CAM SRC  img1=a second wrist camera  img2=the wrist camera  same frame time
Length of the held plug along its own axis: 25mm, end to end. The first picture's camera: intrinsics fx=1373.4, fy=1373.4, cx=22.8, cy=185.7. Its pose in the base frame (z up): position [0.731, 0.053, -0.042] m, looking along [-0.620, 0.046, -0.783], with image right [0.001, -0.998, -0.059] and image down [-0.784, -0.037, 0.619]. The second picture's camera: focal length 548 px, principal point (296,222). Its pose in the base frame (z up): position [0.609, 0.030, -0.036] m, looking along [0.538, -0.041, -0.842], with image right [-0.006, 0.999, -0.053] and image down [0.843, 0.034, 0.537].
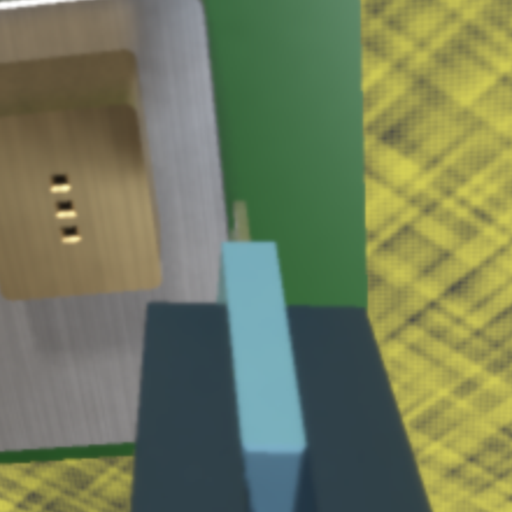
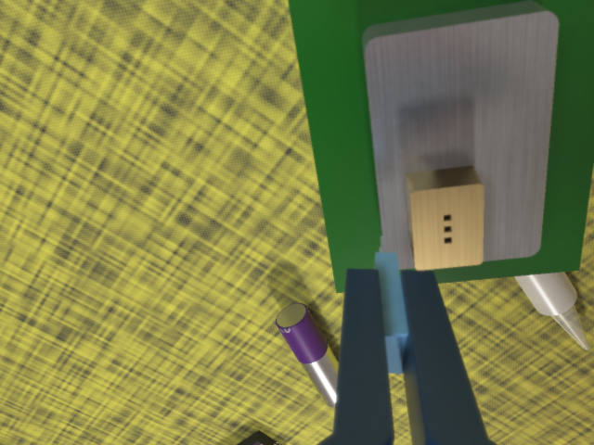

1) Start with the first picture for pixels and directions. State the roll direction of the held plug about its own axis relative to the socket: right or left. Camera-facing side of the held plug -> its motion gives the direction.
right
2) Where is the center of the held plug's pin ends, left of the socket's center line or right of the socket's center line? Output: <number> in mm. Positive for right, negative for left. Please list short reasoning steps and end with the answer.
Tip at (236,234), socket at (65,208)
Gap along the axis ≈ 4.4 mm
Pushed straight in, it lands at (233,195)
Its miss has a component of 168.2 px right
Scale that way ≈ 13.31 px/mm
Offset = 168.2 / 13.31 = 12.6 mm
Answer: 12.6
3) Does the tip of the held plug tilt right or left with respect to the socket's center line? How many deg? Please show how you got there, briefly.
Tip at (236,234)
20 mm back along its center line: (259,434)
If it were straight, that would be at (257,446)
The difference has a component of 2.2 px right
At about 16.67 px/mm, that's 2.2 / 16.67 = 0.1 mm
Its rear end leans asin(0.1 / 20) = 0° that way
Answer: 0°
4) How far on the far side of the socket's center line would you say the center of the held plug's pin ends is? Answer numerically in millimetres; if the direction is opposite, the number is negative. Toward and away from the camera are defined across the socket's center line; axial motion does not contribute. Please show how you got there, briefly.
The first picture: tip at (236,234), socket at (65,208)
The second picture: tip at (381,248), socket at (447,229)
Let g be the gap along the axis, d the offset away from the first picture's camera, and s the offset to the right in the first picture
s ≈ 12.6 mm
In the first picture it looks 1.2 mm out along the axis: 0.63 g + 0.77 d - 0.07 s = 1.2
In the second picture it looks -0.1 mm out along the axis: 0.57 g - 0.77 d - 0.27 s = -0.1
Solving: g = 4.5 mm, d = -1.0 mm
Answer: -1.0
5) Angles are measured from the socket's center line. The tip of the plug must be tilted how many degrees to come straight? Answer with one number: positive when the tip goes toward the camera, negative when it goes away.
+3°
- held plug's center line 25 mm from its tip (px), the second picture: (393,354)
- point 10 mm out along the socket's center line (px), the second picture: (458,261)
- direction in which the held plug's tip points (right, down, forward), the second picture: [0.06, -0.58, 0.81]
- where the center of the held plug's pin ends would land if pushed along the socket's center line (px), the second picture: (379,235)
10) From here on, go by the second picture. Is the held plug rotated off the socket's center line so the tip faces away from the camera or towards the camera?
towards
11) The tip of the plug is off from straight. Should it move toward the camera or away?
away
